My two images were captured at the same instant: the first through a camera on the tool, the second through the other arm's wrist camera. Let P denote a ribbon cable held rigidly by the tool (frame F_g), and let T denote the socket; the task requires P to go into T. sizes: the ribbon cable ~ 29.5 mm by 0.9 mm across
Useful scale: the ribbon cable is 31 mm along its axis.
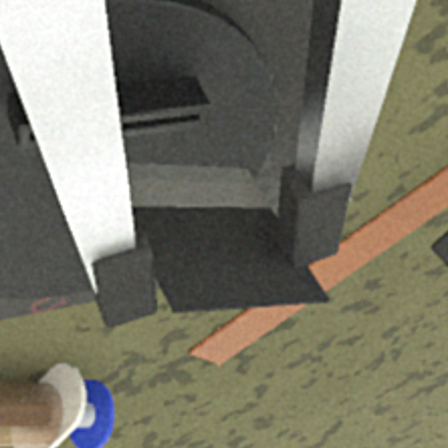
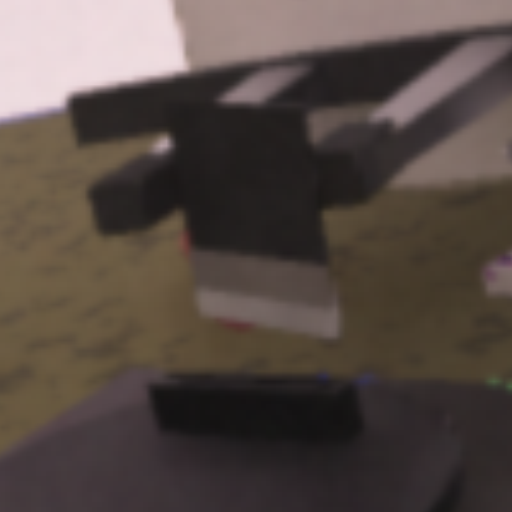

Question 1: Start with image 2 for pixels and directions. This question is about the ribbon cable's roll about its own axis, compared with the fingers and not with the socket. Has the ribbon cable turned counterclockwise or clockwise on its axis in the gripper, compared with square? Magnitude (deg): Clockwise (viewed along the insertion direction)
27 degrees clockwise
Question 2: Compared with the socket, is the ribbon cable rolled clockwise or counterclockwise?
clockwise
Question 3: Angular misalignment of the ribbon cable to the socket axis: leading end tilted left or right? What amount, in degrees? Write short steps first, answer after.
Leading end at (268, 325)
30 mm back along its center line: (231, 113)
If it were straight, that would be at (218, 116)
The difference has a component of 13.3 px right
At about 7.59 px/mm, that's 13.3 / 7.59 = 1.8 mm
Its rear end leans asin(1.8 / 30) = 3° that way, so its leading end points left
=> 3 degrees left
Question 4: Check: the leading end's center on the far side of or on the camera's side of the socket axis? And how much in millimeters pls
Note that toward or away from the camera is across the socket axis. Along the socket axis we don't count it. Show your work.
Image 2: leading end at (268, 325), socket at (246, 379)
Image 1: leading end at (176, 167), socket at (118, 127)
Let g be the gap along the axis, d the offset away from image 2's camera, and s the offset to the right in image 2
s ≈ 4.7 mm
In image 2 it looks 6.6 mm out along the axis: 0.95 g + 0.33 d = 6.6
In image 1 it looks 9.9 mm out along the axis: 0.74 g - 0.65 d - 0.17 s = 9.9
Solving: g = 9.1 mm, d = -6.1 mm
=> 6.1 mm to the camera's side
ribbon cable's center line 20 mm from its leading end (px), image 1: (225, 252)
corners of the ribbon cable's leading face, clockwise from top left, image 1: (101, 161), (245, 168), (243, 172), (99, 165)
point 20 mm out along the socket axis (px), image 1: (158, 214)
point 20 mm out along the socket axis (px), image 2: (214, 248)
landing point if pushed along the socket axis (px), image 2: (282, 385)
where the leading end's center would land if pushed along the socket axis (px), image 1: (158, 130)
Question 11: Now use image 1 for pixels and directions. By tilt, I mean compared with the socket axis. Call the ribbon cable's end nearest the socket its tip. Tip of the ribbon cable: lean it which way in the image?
Right
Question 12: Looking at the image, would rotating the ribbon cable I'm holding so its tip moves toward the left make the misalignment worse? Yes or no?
Yes
